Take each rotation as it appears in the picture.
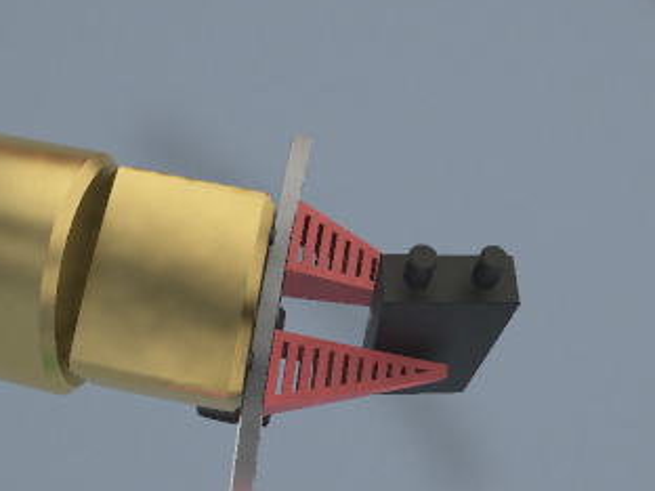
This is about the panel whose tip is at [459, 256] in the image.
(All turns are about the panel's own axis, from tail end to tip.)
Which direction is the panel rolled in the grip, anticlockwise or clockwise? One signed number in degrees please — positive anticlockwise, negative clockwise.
+9
